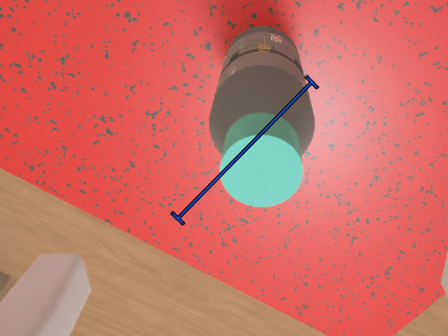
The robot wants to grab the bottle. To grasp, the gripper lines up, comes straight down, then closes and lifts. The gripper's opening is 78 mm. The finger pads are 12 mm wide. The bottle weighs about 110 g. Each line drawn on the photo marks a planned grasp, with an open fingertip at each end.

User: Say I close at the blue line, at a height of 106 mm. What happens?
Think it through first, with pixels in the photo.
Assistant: Open fingertips: (177, 218) and (311, 82)
Way in: clear.
The fingers overlap it by 20 mm from their tips.
Width at the pads: 29 mm
Once gripped, the pads press on it head-on.
Weight: about 110 g
Center of mass: (262, 97), 3 mm horizontally from the middle of where it's gripped
The pads can hold that.
Answer: It's held firmly, and lifts cleanly.
